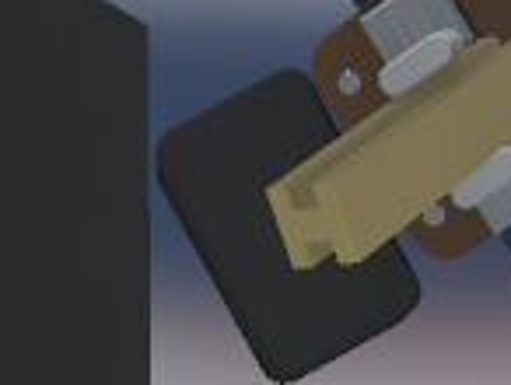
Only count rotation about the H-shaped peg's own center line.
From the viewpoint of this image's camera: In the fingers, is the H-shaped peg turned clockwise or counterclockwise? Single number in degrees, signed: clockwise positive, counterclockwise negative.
20
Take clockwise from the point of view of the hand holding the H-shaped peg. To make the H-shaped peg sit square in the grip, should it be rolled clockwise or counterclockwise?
clockwise
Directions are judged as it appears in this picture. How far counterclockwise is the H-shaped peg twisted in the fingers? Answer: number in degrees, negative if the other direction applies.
-20
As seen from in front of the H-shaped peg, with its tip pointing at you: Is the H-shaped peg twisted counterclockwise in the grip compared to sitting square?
no
